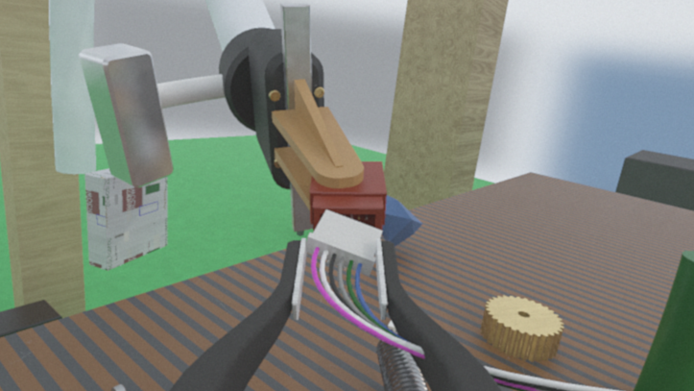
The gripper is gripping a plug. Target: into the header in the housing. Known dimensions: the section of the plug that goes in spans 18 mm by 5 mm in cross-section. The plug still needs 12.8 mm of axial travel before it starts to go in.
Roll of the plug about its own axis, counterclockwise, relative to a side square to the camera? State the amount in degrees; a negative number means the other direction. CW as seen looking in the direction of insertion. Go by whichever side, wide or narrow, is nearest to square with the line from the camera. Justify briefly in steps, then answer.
Across its leading end, its midline runs from [324, 215] to [380, 236]
Square to the camera, that would run from [325, 213] to [379, 238]
So it's rolled about 4° counterclockwise
So: 4
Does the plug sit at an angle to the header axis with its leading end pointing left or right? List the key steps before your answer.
Leading end at [352, 226]
10 mm back along its center line: [343, 245]
If it were straight, that would be at [352, 245]
The difference has a component of 8.9 px left
At about 3.52 px/mm, that's 8.9 / 3.52 = 2.5 mm
Its rear end leans asin(2.5 / 10) = 14° that way, so its leading end points right
So: right
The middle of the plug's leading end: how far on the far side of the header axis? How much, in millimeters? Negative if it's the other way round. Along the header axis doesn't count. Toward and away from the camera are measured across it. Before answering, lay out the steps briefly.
Leading end at [352, 226], header at [347, 220]
Gap along the axis ≈ 12.8 mm
Pushed straight in, it lands at [352, 204]
Its miss has a component of 16.5 px to the near side
Scale that way ≈ 2.57 px/mm
Offset = 16.5 / 2.57 = 6.4 mm
So: -6.4
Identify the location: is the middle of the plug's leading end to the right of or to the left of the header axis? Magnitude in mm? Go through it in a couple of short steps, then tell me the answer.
Leading end at [352, 226], header at [347, 220]
Gap along the axis ≈ 12.8 mm
Pushed straight in, it lands at [352, 204]
Its miss has a component of 4.3 px right
Scale that way ≈ 3.03 px/mm
Offset = 4.3 / 3.03 = 1.4 mm
So: 1.4 mm right
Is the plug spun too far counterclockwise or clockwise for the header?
Clockwise
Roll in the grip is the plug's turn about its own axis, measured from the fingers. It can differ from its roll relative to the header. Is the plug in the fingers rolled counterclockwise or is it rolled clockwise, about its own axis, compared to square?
clockwise
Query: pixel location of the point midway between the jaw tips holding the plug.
[341, 245]
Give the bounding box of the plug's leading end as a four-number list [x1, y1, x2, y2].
[322, 209, 382, 242]
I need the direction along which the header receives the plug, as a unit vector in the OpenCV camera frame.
[-0.04, -0.50, 0.86]
